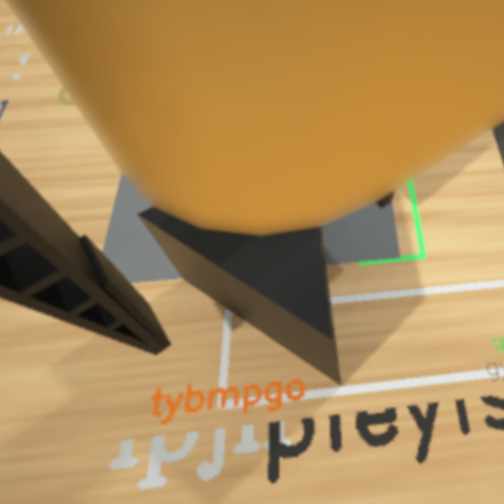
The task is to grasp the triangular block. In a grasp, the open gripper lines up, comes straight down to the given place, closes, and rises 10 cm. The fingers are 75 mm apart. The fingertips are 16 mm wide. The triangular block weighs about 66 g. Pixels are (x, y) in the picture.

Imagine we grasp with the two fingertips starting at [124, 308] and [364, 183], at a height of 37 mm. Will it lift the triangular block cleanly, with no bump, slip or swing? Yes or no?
Yes
